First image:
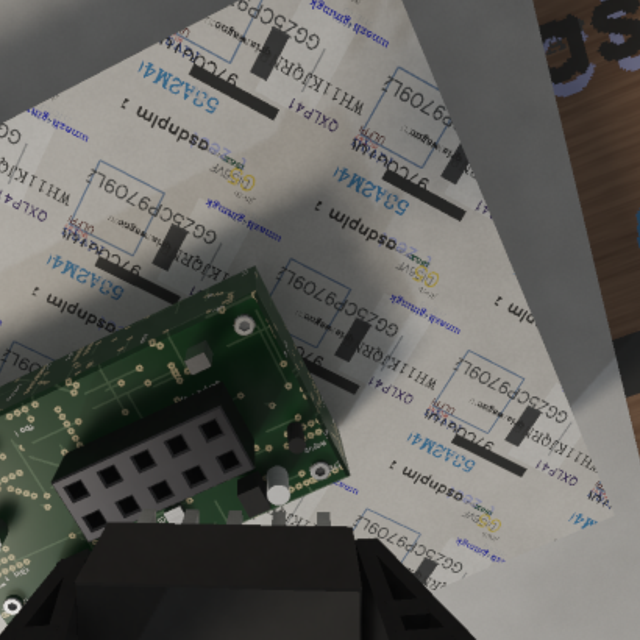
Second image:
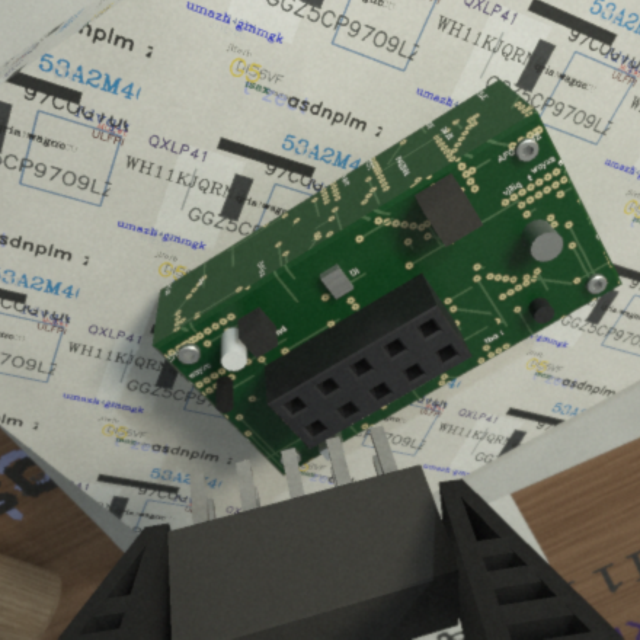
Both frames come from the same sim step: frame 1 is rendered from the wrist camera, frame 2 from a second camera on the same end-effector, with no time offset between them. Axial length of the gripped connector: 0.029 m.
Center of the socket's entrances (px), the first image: (152, 476)
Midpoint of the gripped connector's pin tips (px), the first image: (236, 537)
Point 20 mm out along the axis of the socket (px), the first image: (138, 536)
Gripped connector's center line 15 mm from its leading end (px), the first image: (227, 584)
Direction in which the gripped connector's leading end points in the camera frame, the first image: [0.07, -0.11, 0.99]
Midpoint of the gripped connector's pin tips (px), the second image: (291, 467)
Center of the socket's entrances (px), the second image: (370, 381)
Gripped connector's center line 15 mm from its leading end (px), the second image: (307, 546)
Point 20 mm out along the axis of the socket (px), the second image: (391, 455)
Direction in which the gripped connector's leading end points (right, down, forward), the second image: [-0.23, -0.55, 0.80]
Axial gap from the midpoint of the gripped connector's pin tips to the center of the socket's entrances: 1.92 cm
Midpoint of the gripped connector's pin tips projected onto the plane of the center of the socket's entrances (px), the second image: (283, 393)
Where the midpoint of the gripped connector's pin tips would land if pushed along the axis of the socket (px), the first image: (237, 479)
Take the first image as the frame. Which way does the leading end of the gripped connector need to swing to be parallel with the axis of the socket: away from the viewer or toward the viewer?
Toward
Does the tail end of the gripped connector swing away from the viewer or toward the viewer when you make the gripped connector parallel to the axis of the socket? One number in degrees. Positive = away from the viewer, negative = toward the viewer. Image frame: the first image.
7
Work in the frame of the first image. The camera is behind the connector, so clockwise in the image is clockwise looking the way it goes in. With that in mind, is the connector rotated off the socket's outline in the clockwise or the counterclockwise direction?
It's rotated off in the clockwise direction.
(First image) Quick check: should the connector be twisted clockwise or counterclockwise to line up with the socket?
counterclockwise
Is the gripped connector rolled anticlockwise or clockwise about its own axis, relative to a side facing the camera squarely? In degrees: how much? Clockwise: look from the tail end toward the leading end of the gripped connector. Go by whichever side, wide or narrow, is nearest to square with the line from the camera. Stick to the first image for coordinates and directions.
11° anticlockwise
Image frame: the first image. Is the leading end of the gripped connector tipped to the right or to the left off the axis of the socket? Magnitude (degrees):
5° right
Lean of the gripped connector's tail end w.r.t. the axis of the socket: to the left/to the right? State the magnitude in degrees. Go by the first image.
5° left
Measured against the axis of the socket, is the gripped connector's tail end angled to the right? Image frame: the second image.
Yes
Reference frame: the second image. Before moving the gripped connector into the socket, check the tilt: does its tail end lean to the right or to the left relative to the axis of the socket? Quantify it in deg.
4° right
